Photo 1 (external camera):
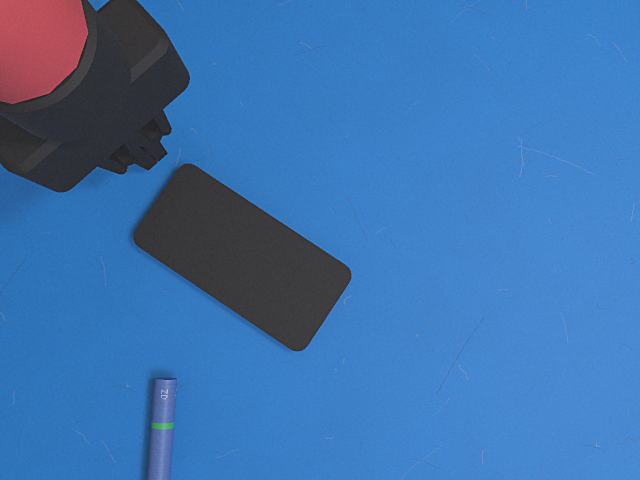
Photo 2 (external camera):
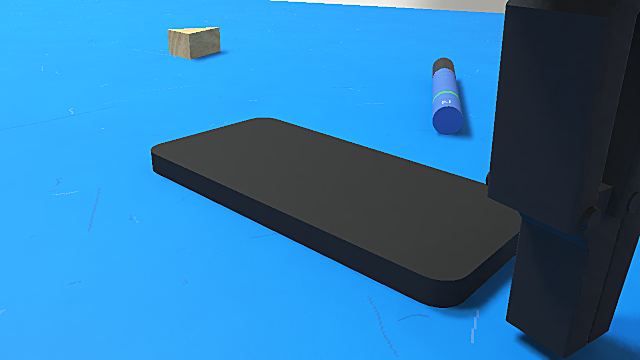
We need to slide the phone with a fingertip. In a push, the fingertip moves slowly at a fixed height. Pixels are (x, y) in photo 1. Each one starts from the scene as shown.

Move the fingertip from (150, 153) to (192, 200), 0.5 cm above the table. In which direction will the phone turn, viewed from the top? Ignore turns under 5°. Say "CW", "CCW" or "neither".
neither

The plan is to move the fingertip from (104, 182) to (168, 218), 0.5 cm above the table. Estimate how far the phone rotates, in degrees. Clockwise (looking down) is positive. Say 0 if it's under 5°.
0

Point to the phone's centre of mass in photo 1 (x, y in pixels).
(242, 256)

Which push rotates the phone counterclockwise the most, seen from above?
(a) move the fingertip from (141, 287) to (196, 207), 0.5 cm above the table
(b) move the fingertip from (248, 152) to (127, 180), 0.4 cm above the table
(b)
